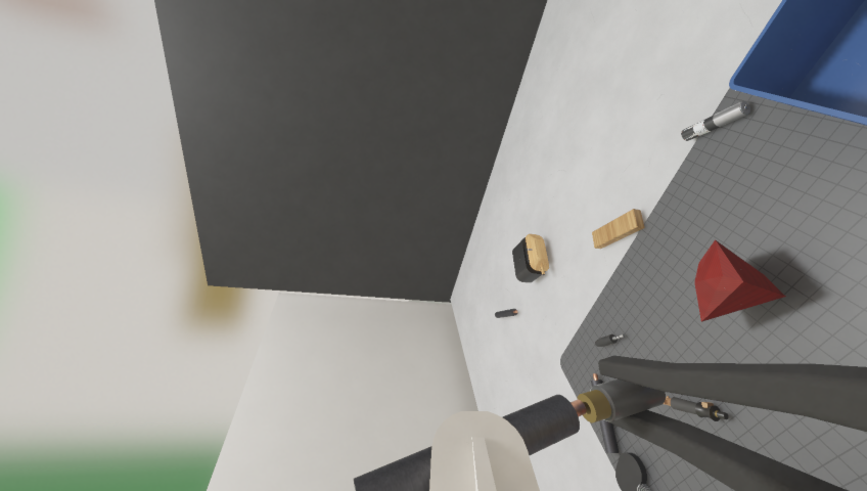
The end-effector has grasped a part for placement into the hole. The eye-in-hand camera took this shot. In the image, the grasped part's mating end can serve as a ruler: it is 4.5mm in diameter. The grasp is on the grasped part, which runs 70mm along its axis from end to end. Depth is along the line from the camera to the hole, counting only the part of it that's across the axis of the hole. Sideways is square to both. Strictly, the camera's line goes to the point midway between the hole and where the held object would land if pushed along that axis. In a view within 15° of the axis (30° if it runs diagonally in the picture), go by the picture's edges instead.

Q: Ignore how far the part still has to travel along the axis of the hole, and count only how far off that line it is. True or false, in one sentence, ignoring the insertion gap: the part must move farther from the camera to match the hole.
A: True, it must move farther from the camera.
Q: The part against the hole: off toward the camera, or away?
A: toward the camera
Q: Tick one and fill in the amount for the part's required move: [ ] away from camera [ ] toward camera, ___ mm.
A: Away from camera, 32 mm
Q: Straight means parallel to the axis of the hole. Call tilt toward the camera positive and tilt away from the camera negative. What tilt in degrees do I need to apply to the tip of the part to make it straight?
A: +3°
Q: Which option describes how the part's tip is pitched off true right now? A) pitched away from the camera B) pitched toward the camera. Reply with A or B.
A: A
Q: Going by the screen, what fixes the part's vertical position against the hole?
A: Bring it lower
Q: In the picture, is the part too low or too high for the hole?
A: It's too high in the picture.
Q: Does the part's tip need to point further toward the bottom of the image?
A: Yes
